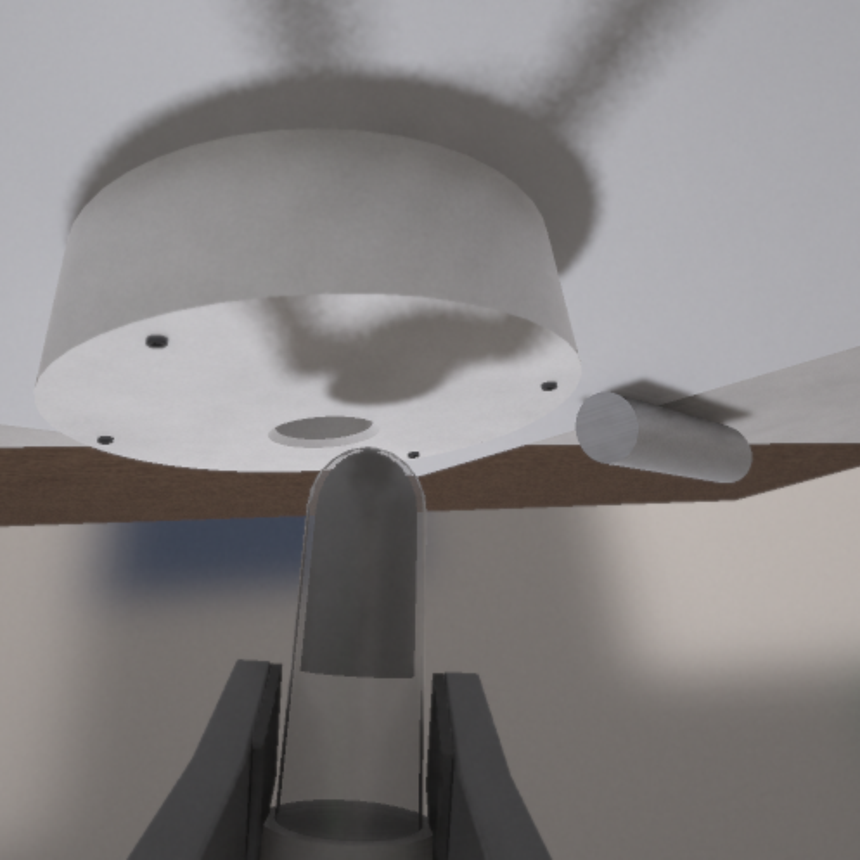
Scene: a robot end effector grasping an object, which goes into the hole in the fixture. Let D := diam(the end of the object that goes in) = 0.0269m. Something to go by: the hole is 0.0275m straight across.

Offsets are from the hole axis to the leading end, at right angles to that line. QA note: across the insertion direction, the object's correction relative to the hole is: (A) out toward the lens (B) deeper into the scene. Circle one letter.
B
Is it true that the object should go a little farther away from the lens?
Yes
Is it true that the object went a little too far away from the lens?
No
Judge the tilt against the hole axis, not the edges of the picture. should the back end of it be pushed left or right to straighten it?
right
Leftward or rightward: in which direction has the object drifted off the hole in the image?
Rightward
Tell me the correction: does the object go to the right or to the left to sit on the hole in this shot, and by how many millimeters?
To the left, 12 millimeters
